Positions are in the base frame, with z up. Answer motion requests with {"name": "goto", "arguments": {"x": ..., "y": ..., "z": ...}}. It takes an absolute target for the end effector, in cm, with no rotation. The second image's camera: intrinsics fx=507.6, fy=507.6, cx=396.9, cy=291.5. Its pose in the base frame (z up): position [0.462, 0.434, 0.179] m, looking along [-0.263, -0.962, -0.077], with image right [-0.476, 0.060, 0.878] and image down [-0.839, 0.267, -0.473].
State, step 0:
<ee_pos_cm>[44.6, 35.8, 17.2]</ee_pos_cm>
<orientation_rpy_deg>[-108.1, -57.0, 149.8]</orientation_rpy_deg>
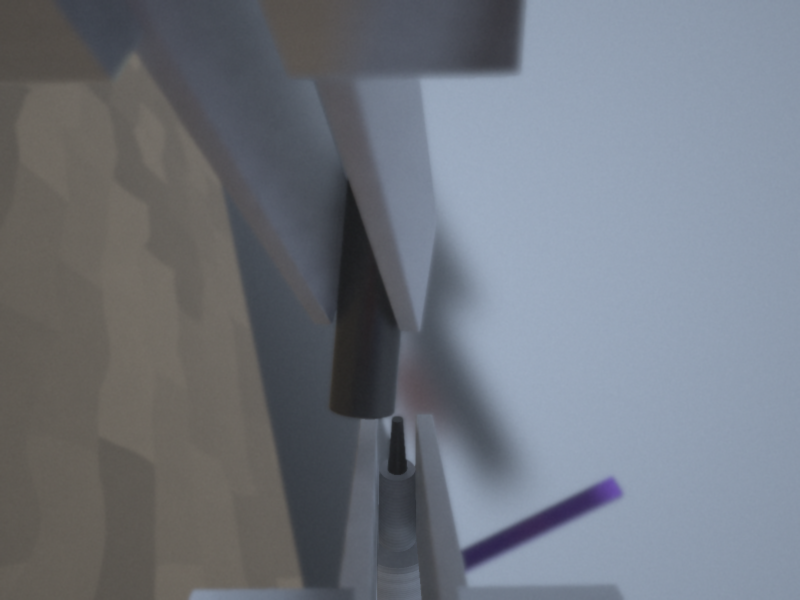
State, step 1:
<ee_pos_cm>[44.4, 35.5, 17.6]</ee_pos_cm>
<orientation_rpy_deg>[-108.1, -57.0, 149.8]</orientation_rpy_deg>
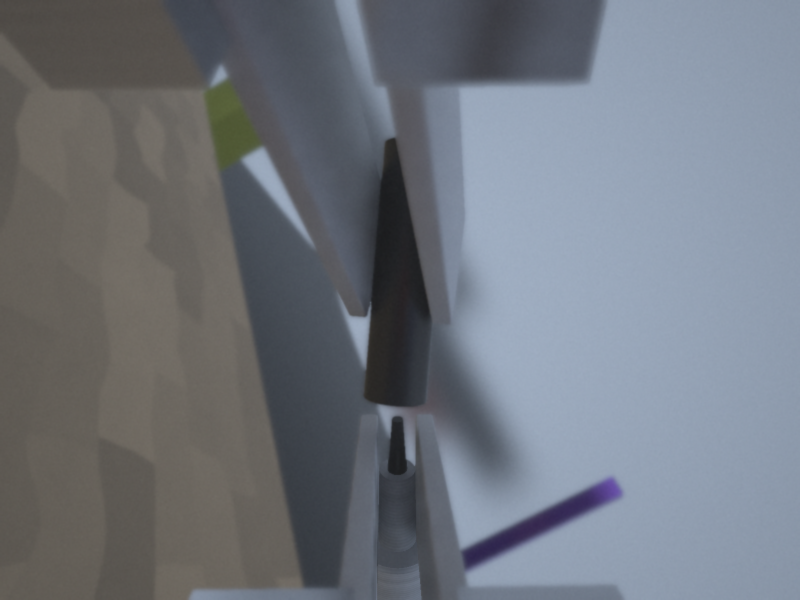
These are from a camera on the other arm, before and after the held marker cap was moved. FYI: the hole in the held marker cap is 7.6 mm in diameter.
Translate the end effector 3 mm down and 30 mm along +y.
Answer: {"name": "goto", "arguments": {"x": 44.4, "y": 38.5, "z": 17.3}}
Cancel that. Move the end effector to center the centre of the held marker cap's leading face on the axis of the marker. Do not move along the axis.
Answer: {"name": "goto", "arguments": {"x": 44.4, "y": 35.4, "z": 17.6}}
